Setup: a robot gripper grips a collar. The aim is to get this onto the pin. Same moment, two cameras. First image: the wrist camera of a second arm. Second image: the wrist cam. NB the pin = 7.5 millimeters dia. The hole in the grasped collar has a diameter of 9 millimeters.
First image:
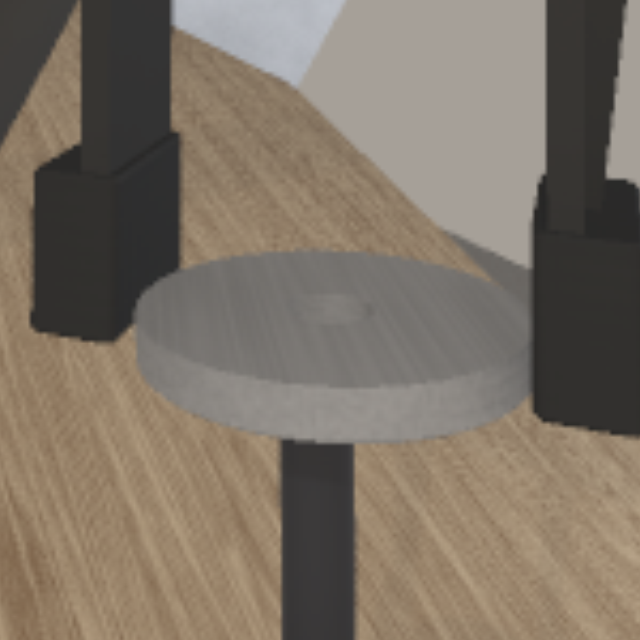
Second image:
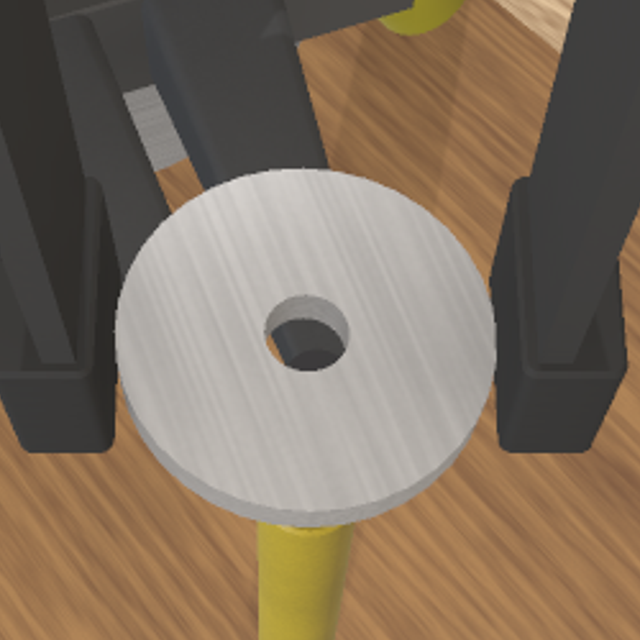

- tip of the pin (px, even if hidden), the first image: (316, 411)
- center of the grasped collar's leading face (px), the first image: (331, 357)
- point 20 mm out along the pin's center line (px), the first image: (313, 210)
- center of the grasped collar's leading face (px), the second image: (304, 355)
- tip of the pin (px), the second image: (317, 379)
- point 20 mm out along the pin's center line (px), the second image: (325, 281)
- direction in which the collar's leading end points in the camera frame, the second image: [-0.05, 0.28, 0.96]
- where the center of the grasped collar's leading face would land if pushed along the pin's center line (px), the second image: (303, 379)
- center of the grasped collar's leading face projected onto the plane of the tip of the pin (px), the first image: (332, 413)
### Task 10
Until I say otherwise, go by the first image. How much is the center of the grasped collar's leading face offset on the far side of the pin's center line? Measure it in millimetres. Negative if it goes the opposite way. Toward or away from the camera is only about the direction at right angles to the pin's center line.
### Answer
-0.3
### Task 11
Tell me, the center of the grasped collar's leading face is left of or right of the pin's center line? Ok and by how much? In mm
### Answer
1.6 mm right
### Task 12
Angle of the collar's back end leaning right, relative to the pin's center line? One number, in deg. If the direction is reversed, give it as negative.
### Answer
-1
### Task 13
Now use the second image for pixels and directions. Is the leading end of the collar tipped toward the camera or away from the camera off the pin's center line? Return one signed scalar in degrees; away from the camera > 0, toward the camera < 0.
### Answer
1
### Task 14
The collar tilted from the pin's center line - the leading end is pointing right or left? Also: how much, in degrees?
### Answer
1° left
